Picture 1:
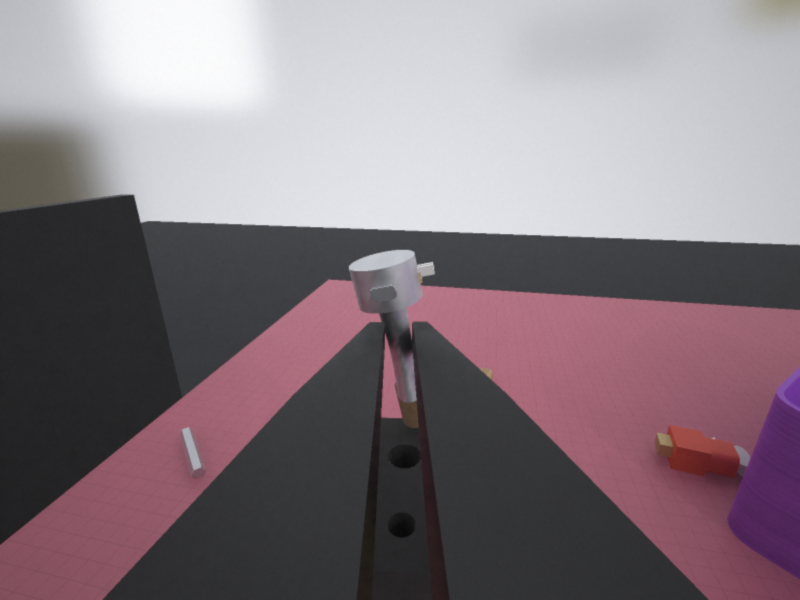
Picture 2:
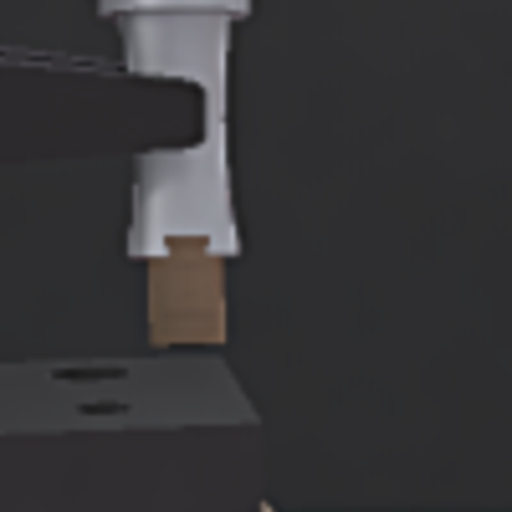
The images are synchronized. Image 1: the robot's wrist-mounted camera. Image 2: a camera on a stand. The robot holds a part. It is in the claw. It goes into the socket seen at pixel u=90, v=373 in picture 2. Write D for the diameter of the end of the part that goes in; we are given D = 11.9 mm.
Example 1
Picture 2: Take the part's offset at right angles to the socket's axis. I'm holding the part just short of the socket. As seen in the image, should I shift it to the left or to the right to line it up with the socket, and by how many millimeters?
To the left, 15.7 mm

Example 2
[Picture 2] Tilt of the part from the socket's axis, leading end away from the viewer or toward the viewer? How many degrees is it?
Toward, 11.3°

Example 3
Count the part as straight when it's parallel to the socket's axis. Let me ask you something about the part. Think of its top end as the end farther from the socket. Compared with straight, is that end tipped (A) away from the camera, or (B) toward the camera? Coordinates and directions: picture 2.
A

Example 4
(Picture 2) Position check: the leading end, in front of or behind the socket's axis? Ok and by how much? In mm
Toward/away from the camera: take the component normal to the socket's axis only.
In front, 3.6 mm

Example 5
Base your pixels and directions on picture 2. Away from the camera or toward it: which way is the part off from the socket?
toward
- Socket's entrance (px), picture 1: [404, 455]
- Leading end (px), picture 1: [417, 418]
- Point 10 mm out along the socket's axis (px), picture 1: [404, 433]
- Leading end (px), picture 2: [188, 344]
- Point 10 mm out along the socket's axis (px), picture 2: [87, 311]
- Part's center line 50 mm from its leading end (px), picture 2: [174, 29]
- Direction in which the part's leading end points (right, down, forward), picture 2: [0.03, 1.00, 0.06]
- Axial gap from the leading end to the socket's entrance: 5.0 mm
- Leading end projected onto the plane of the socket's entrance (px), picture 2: [189, 374]
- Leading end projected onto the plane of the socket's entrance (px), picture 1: [417, 428]
